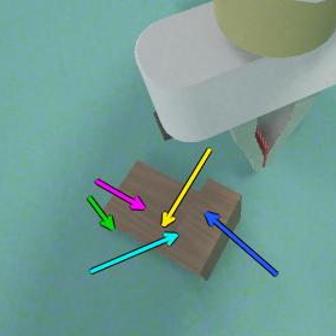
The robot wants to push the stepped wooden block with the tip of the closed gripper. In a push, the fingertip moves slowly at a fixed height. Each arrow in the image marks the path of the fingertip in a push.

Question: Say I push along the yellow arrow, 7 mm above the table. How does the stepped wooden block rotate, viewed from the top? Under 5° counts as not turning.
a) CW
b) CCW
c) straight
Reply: b
